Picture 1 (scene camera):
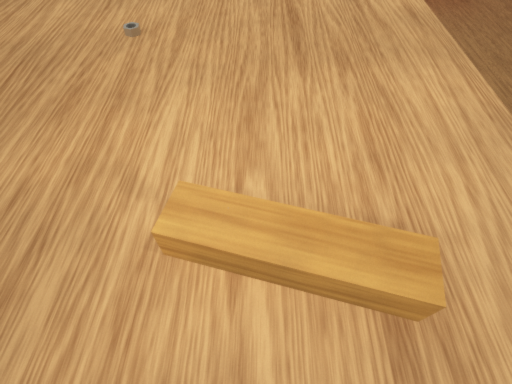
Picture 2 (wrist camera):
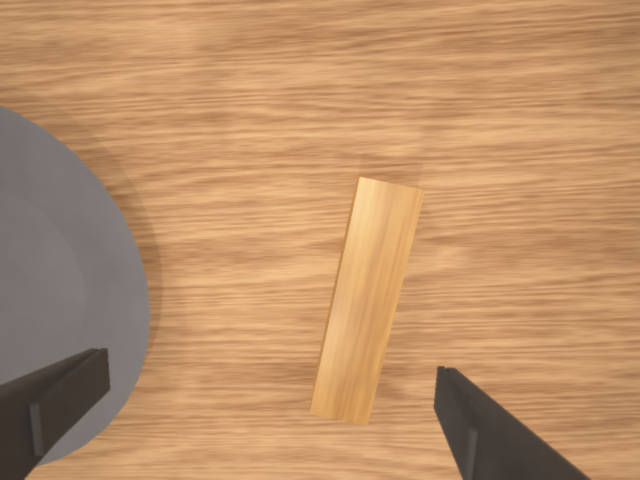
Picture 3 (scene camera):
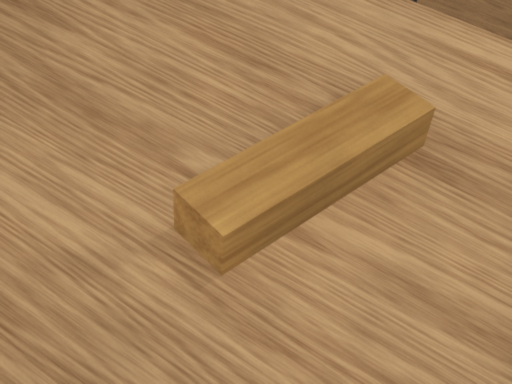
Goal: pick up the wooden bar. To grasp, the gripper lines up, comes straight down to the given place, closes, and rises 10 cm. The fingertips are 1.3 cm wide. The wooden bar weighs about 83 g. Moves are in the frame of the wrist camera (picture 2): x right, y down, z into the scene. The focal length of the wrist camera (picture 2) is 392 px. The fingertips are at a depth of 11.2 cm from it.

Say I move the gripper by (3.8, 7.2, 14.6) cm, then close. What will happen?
A finger catches its edge, and pushes it aside.

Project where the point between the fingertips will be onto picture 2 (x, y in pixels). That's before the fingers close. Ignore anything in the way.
(356, 408)

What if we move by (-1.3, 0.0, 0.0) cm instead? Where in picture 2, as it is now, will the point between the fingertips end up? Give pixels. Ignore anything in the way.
(225, 379)
